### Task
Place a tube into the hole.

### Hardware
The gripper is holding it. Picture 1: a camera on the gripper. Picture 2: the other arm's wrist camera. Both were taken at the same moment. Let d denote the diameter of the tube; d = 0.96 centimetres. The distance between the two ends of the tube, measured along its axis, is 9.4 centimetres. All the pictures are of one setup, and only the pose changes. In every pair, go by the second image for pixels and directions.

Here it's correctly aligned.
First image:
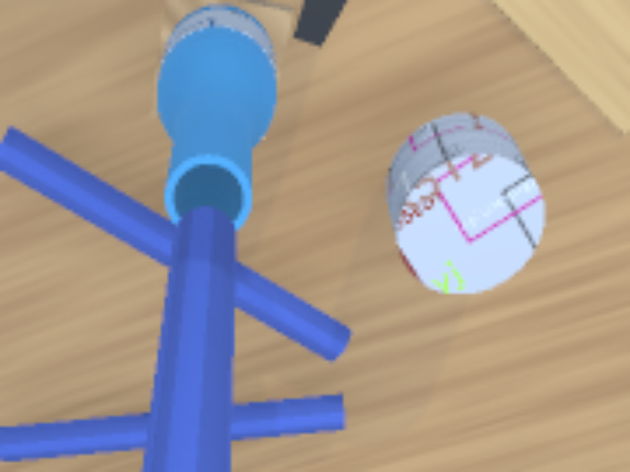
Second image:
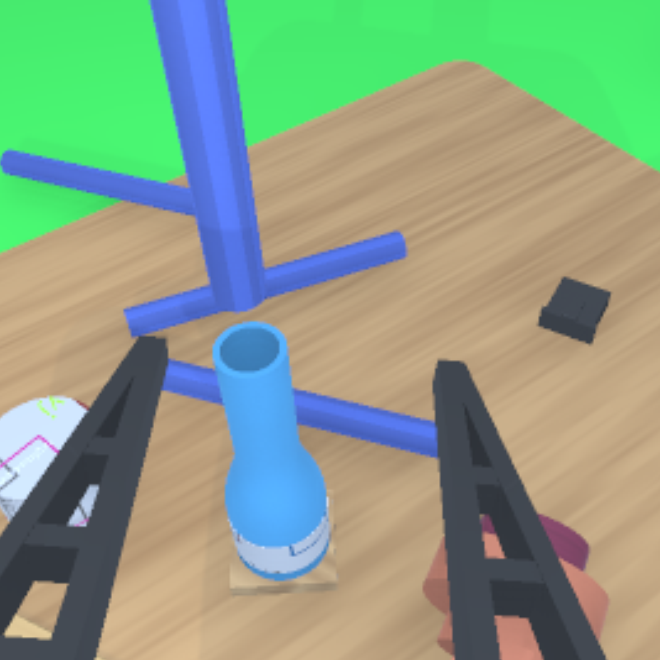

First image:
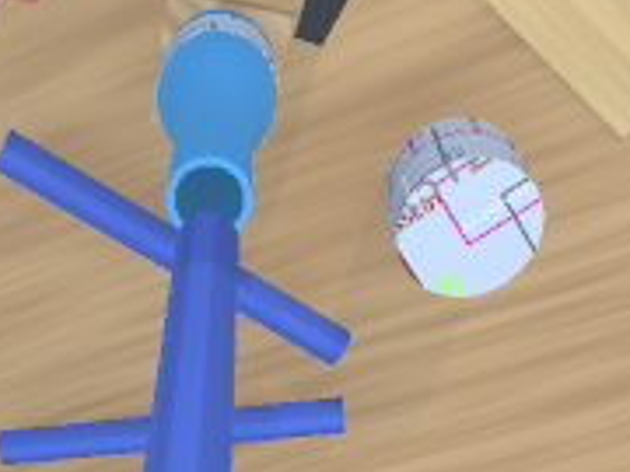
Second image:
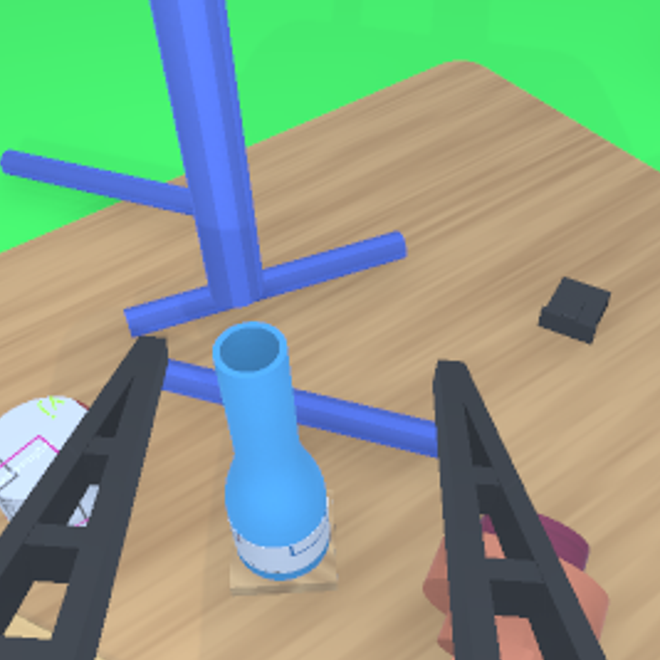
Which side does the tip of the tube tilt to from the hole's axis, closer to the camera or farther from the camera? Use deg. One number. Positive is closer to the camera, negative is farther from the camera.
-0.1

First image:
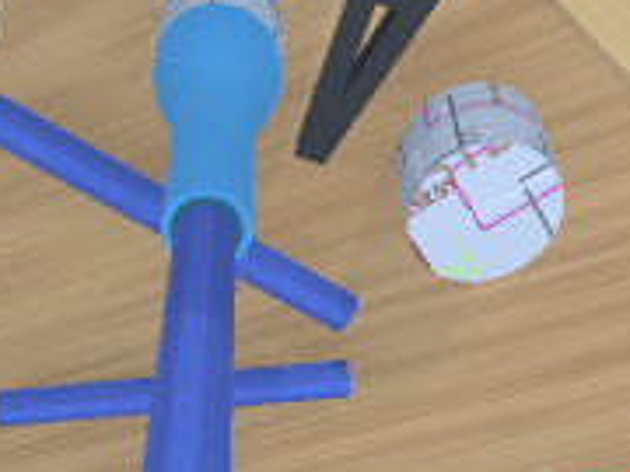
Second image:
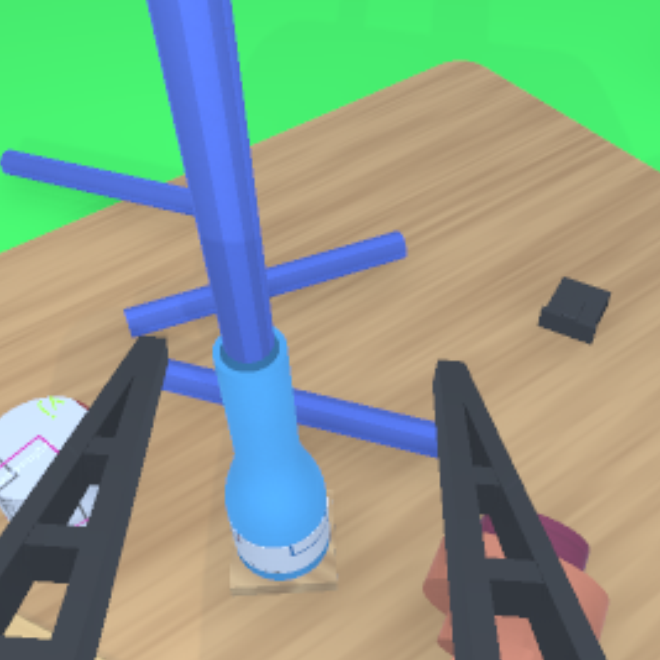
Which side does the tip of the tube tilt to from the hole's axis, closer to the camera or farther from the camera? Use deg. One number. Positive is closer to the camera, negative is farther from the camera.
-8.1

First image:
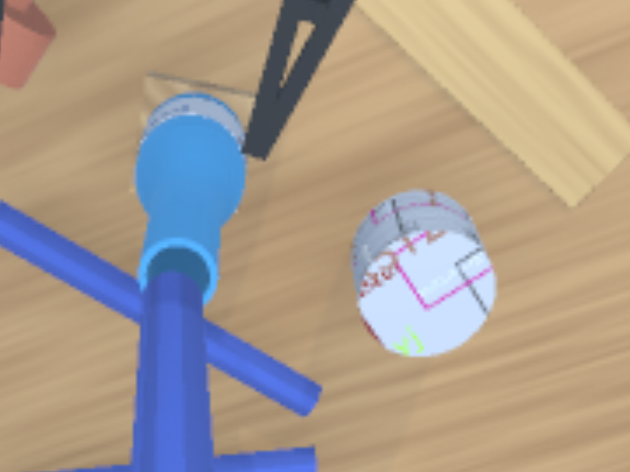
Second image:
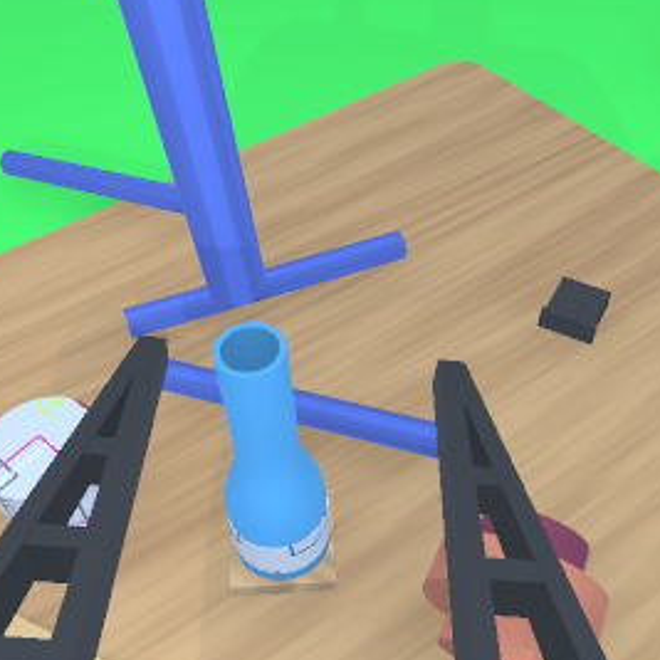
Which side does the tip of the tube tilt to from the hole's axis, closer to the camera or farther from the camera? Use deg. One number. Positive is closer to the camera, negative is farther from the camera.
-5.4

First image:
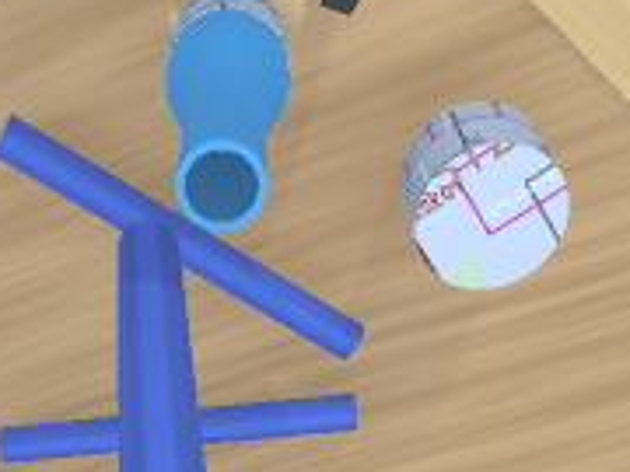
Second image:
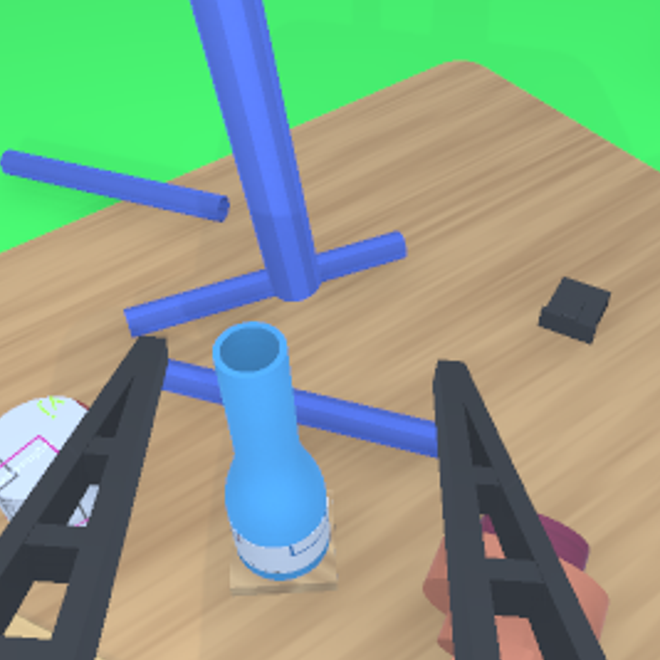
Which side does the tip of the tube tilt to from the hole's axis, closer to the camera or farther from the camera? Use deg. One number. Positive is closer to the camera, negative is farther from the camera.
-2.0
